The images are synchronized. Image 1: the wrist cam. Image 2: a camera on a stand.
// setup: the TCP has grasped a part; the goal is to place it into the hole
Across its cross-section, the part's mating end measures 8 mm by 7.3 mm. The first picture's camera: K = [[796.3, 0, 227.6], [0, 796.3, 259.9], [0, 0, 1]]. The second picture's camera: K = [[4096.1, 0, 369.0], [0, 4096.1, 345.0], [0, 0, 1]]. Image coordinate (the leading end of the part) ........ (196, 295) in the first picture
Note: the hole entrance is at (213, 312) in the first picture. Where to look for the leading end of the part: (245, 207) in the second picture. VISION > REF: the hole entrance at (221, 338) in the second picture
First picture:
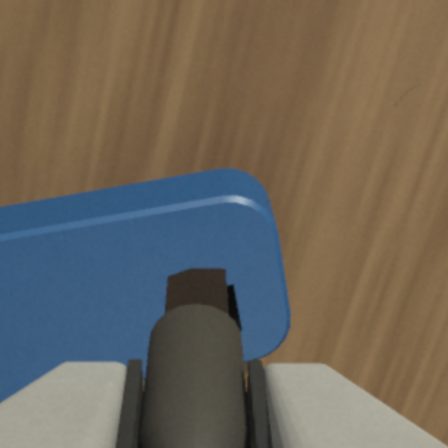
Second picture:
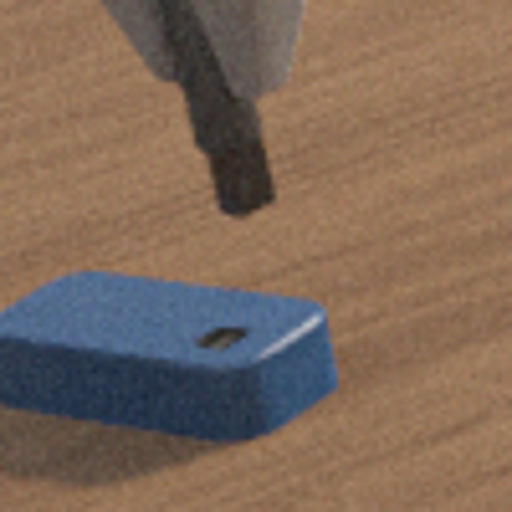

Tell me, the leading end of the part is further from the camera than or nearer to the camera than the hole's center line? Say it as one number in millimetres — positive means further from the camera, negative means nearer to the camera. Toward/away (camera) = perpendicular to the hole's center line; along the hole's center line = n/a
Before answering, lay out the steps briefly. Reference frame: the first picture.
The first picture: tip at (196, 295), hole at (213, 312)
The second picture: tip at (245, 207), hole at (221, 338)
Let g be the gap along the axis, d the offset away from the first picture's camera, and s the offset to the right in the first picture
s ≈ -2.4 mm
In the first picture it looks -2.3 mm out along the axis: 0.47 g + 0.88 d + 0.02 s = -2.3
In the second picture it looks 20.6 mm out along the axis: 0.93 g - 0.23 d - 0.3 s = 20.6
Solving: g = 18.3 mm, d = -12.3 mm
So: -12.3
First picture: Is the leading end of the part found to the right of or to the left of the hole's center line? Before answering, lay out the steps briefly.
Tip at (196, 295), hole at (213, 312)
Gap along the axis ≈ 18.3 mm
Pushed straight in, it lands at (195, 239)
Its miss has a component of 15.7 px to the left
Scale that way ≈ 6.58 px/mm
Offset = 15.7 / 6.58 = 2.4 mm
So: left
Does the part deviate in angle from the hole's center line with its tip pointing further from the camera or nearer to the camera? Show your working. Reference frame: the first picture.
Tip at (196, 295)
20 mm back along its center line: (195, 386)
If it were straight, that would be at (197, 381)
The difference has a component of 4.8 px further from the camera
At about 8.05 px/mm, that's 4.8 / 8.05 = 0.6 mm
Its tail end leans asin(0.6 / 20) = 2° that way, so its tip points nearer to the camera
So: nearer
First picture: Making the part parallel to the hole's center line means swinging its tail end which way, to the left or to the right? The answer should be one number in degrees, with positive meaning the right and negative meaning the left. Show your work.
Tip at (196, 295)
20 mm back along its center line: (195, 386)
If it were straight, that would be at (197, 381)
The difference has a component of 2.1 px to the left
At about 9.52 px/mm, that's 2.1 / 9.52 = 0.2 mm
Its tail end leans asin(0.2 / 20) = 1° that way, so its tip points to the right
So: 1
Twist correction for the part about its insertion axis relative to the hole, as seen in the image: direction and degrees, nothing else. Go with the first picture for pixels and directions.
counterclockwise 11°
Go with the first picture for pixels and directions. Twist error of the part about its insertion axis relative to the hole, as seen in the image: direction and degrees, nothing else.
clockwise 11°
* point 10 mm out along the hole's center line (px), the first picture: (215, 345)
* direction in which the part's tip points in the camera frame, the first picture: [-0.03, -0.44, 0.90]
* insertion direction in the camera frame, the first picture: [-0.04, -0.41, 0.91]
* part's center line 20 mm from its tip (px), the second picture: (219, 96)
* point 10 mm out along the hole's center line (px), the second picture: (209, 283)
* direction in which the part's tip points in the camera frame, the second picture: [0.20, 0.90, 0.39]
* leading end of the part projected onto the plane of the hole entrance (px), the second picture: (265, 307)
